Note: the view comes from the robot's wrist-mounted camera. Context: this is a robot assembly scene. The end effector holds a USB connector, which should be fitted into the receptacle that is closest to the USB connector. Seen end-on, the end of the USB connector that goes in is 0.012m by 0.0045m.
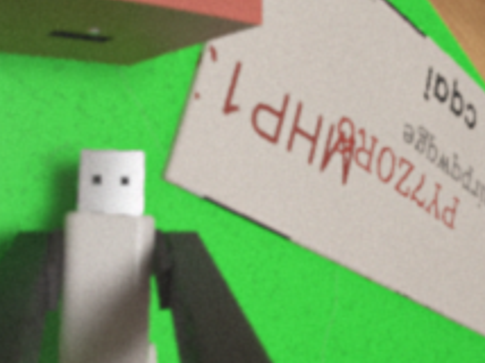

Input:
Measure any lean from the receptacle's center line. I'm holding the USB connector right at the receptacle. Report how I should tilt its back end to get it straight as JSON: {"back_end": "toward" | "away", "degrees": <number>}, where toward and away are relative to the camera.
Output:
{"back_end": "away", "degrees": 5.0}
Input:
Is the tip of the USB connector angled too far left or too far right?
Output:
Too far right
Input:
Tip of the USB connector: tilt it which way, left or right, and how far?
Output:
2.5° to the left
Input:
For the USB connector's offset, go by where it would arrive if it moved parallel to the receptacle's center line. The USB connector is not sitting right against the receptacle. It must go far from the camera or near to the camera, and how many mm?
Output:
Near to the camera, by 5.4 mm.
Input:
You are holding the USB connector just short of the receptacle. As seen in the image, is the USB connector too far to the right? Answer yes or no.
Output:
Yes
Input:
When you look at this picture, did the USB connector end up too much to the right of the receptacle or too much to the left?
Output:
right
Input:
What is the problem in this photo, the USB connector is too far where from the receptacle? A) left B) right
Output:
B
